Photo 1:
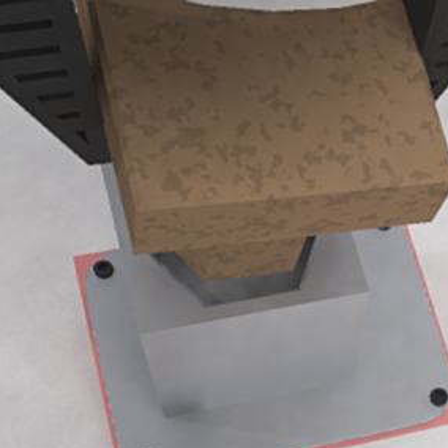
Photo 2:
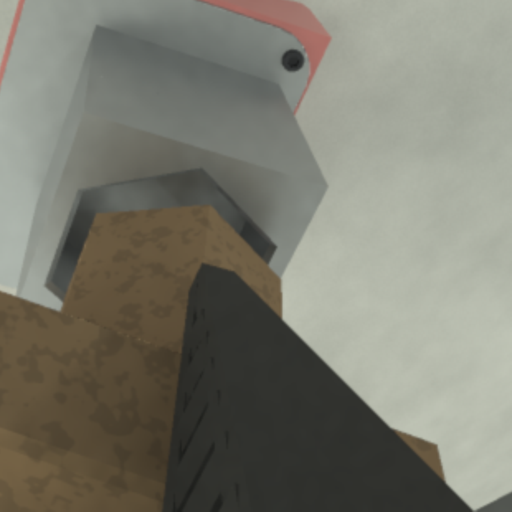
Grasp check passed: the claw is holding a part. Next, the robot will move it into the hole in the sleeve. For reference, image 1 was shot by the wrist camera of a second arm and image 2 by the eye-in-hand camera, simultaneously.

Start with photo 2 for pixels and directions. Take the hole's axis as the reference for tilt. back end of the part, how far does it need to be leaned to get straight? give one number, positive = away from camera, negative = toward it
-4.1°
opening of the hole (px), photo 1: [234, 225]
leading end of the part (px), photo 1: [231, 205]
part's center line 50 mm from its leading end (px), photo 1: [266, 52]
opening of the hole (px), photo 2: [159, 266]
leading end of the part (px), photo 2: [170, 285]
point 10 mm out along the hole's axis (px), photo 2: [161, 304]
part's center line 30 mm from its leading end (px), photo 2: [144, 445]
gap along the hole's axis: 4.5 mm
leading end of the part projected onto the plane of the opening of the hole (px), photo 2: [169, 268]
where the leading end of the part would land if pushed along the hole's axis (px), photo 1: [232, 218]
